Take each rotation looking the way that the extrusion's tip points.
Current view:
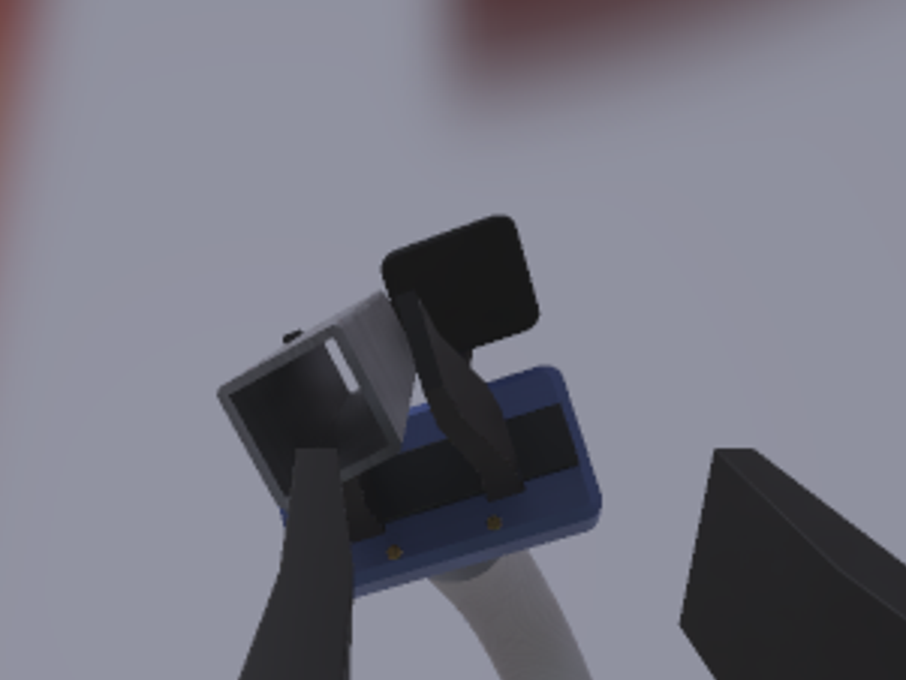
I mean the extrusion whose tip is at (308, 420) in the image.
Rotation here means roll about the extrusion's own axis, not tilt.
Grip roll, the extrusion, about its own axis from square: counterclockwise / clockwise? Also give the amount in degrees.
10 degrees clockwise
